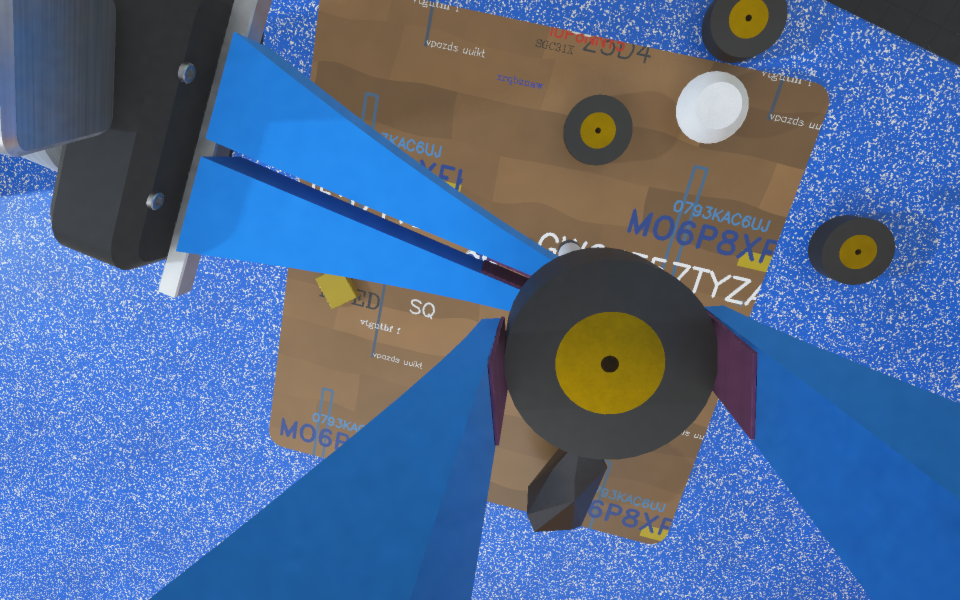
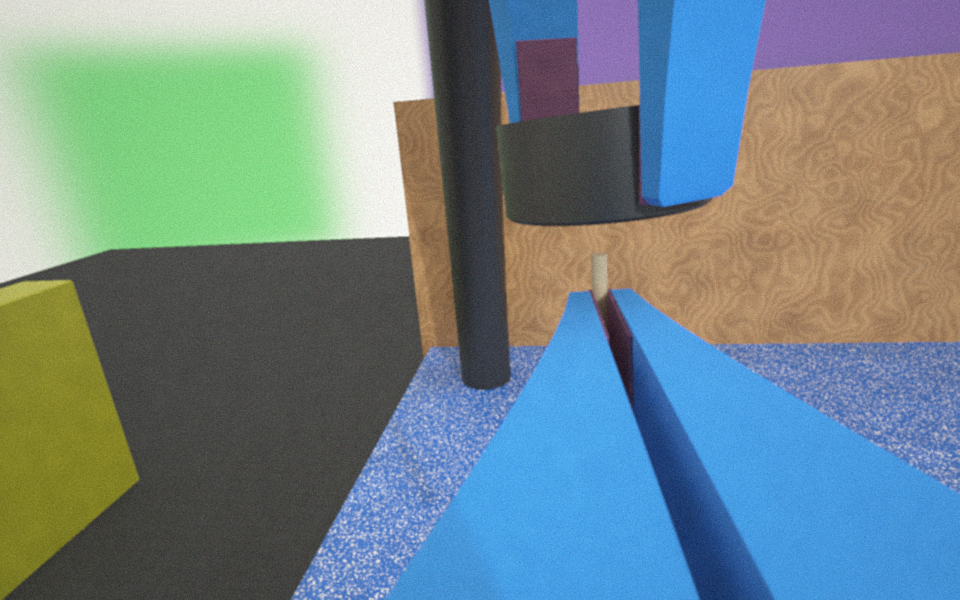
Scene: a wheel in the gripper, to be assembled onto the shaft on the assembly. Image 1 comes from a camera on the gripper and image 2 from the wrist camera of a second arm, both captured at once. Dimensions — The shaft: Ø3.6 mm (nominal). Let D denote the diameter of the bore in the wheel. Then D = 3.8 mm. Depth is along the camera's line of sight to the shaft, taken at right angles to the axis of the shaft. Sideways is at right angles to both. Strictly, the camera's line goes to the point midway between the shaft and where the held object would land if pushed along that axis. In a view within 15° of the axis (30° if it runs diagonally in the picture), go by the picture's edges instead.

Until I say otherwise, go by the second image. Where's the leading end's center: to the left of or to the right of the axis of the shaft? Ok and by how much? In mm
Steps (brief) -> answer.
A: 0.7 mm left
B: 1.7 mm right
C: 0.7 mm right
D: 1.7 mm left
Leading end at [605, 207], shaft at [598, 254]
Gap along the axis ≈ 10.4 mm
Pushed straight on, it lands at [606, 252]
Its miss has a component of 7.5 px to the right
Scale that way ≈ 4.44 px/mm
Offset = 7.5 / 4.44 = 1.7 mm
=> B
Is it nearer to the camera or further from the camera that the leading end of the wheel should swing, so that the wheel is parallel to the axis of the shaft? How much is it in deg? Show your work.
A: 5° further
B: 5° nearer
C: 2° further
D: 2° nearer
If it were straight, the wheel would be seen about 80° from end-on
It's seen about 82° from end-on
Its back end leans 82 - 80 = 2° further from the camera, so its leading end points nearer to the camera
=> C
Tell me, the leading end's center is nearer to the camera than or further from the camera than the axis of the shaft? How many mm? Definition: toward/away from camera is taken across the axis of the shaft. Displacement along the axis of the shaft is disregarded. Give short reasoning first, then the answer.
The second image: leading end at [605, 207], shaft at [598, 254]
The first image: leading end at [595, 336], shaft at [591, 317]
Let g be the gap along the axis, d the offset away from the second image's camera, and s the offset to the right in the second image
s ≈ 1.7 mm
In the second image it looks 10.3 mm out along the axis: 0.97 g + 0.26 d = 10.3
In the first image it looks 4.7 mm out along the axis: 0.28 g + 0.73 d + 0.63 s = 4.7
Solving: g = 10.4 mm, d = 1.0 mm
=> Further, 1.0 mm
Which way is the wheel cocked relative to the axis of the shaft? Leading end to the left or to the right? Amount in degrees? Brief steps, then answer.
Leading end at [605, 207]
20 mm back along its center line: [600, 114]
If it were straight, that would be at [602, 114]
The difference has a component of 2.8 px to the left
At about 4.82 px/mm, that's 2.8 / 4.82 = 0.6 mm
Its back end leans asin(0.6 / 20) = 2° that way, so its leading end points to the right
=> Right, 2°
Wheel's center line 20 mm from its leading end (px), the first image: [609, 363]
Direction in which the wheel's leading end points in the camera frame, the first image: [0.07, -0.23, 0.97]
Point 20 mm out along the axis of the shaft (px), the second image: [596, 165]
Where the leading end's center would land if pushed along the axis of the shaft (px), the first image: [592, 324]
